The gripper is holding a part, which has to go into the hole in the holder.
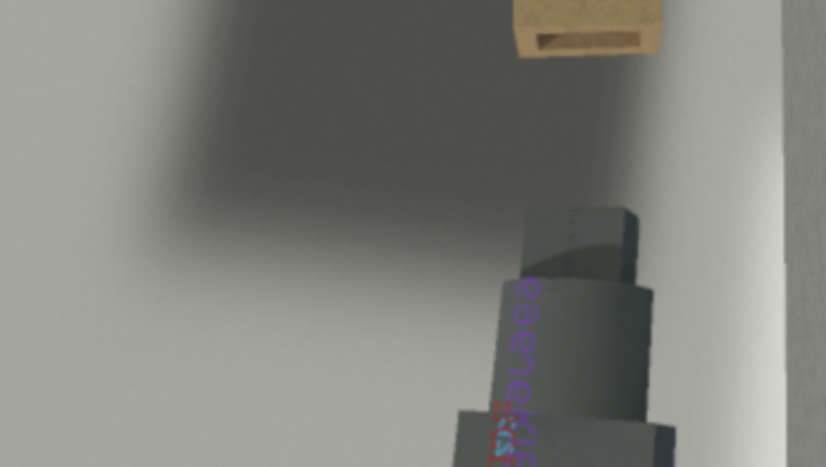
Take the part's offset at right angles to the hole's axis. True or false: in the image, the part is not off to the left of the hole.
False
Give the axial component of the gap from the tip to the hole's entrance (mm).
21 mm
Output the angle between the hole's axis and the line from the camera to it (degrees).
70 degrees
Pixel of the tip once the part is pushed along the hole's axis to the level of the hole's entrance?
x=579, y=54
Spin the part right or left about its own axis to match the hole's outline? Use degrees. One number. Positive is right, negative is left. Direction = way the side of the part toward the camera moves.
+21
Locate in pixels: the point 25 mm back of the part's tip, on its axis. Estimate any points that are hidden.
x=566, y=426
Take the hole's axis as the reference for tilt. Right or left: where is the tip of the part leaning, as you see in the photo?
right
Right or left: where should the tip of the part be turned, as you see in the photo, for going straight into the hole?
left
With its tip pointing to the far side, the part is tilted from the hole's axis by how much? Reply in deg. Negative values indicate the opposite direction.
0
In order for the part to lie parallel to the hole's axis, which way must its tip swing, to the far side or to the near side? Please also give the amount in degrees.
0 degrees
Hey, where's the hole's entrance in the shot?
x=589, y=40
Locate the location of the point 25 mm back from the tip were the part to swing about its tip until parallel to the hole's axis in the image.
x=589, y=427
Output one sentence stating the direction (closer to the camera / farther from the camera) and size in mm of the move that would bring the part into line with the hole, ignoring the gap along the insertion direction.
Move it 6 mm closer to the camera.
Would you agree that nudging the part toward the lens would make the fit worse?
No
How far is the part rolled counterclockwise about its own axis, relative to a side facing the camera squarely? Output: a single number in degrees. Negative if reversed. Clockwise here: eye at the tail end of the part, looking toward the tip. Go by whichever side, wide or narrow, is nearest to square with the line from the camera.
+23
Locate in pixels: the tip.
x=583, y=211
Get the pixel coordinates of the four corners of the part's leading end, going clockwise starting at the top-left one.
x=529, y=206, x=622, y=206, x=637, y=215, x=546, y=215
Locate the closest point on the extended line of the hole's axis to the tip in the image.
x=593, y=201
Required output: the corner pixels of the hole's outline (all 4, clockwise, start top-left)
x=535, y=33, x=642, y=30, x=640, y=47, x=537, y=50
